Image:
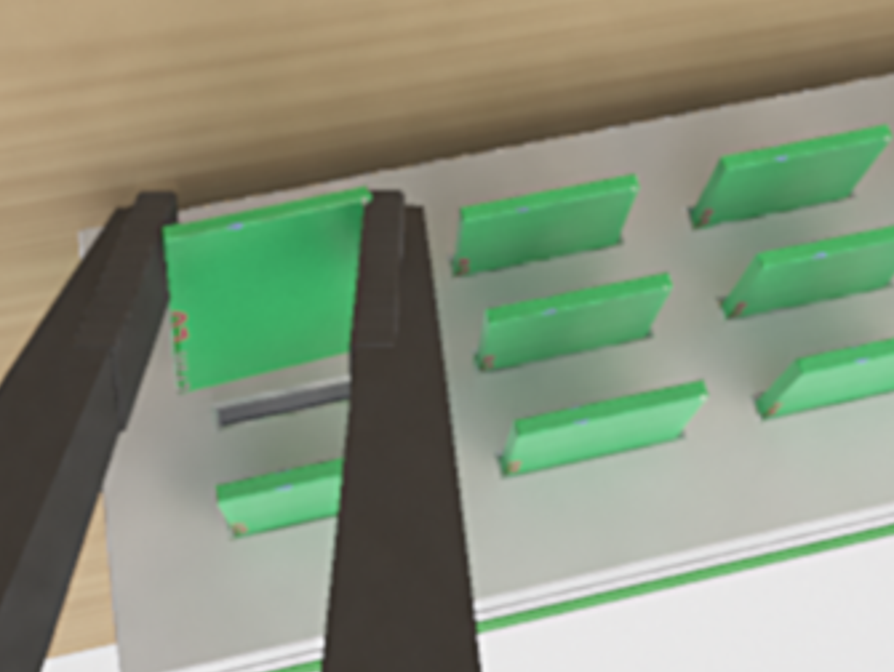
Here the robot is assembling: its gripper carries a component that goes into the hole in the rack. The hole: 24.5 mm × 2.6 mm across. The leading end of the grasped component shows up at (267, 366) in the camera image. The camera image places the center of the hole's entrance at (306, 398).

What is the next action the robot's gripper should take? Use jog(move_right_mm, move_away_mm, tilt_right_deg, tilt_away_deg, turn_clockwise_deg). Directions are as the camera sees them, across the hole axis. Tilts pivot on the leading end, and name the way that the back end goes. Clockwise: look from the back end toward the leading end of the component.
jog(4.0, -3.4, -8, -15, 6)
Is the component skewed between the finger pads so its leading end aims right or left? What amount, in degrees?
Left, 5.9 degrees
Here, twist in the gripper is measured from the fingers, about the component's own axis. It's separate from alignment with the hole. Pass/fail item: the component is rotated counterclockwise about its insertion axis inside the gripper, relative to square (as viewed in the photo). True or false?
True
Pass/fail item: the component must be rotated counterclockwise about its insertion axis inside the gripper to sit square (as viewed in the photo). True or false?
False
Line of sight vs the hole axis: 15.4 degrees
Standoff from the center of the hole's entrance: 8 mm
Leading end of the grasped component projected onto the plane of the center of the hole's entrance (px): (272, 382)
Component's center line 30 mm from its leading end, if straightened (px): (245, 288)
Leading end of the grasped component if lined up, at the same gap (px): (303, 382)
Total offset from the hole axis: 5 mm
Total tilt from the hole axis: 16.7 degrees
